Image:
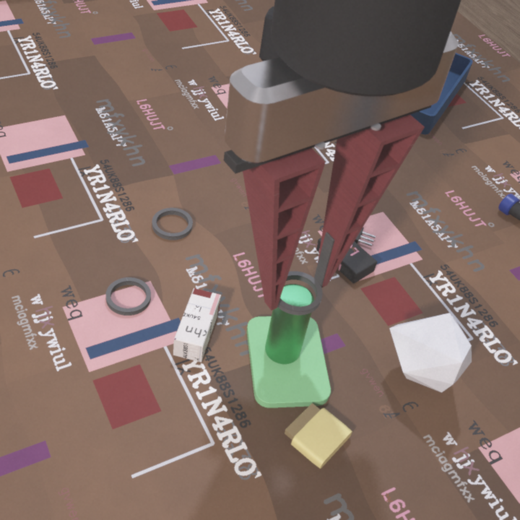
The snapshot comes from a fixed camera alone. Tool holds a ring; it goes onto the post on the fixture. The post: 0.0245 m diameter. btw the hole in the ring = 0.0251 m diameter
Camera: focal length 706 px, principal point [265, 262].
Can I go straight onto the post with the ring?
Yes. It's lined up and straight, so push it straight on.
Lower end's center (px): [296, 295]
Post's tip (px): [295, 296]
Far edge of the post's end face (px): [298, 284]
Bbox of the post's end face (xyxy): [279, 284, 311, 309]
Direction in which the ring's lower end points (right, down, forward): [-0.12, 0.67, 0.74]
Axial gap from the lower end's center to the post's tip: 1.5 mm
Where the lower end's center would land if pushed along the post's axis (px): [295, 296]
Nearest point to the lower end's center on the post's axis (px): [295, 295]
